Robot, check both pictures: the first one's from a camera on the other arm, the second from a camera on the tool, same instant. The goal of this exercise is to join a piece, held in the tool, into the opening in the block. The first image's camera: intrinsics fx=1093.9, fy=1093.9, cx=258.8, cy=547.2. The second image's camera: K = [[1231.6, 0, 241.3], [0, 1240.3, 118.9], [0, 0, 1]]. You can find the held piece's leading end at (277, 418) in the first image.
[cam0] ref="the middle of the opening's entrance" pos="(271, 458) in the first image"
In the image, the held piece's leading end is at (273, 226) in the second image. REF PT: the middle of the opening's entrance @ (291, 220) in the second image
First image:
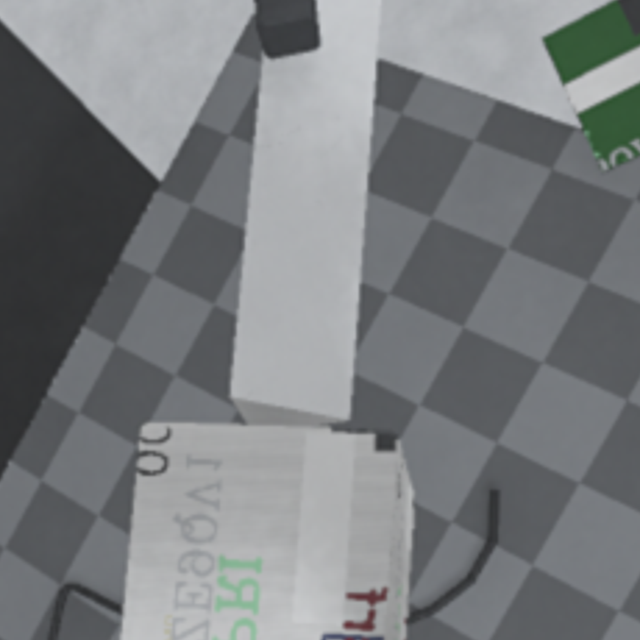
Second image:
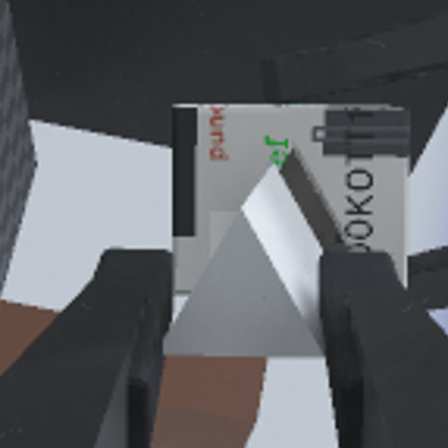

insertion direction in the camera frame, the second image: [0.01, -0.03, 1.00]
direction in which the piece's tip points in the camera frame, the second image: [0.07, -0.03, 1.00]
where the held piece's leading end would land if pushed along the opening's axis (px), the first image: (274, 463)
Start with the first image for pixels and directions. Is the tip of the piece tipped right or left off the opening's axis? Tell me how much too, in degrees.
1° left
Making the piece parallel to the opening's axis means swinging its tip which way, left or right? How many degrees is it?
1° right
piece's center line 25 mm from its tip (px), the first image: (291, 264)
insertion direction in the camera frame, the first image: [-0.08, 0.99, -0.13]
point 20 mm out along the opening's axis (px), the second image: (296, 233)
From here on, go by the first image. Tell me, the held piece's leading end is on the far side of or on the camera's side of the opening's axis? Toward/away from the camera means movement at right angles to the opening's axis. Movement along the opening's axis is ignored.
far side
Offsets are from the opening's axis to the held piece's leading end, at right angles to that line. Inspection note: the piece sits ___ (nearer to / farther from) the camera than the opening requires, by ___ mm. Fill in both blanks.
Farther from, 3.5 mm
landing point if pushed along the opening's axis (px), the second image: (272, 221)
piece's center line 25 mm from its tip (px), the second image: (265, 244)
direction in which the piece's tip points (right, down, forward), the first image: [-0.09, 0.98, -0.19]
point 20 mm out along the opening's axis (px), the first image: (282, 327)
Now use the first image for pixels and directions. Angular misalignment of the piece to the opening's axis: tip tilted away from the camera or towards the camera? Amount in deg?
4° towards
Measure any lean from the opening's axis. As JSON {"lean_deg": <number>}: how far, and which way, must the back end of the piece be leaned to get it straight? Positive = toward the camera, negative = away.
{"lean_deg": 4}
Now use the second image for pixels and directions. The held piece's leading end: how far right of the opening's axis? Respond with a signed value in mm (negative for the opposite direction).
-3.5
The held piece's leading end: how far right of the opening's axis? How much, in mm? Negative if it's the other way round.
-3.5
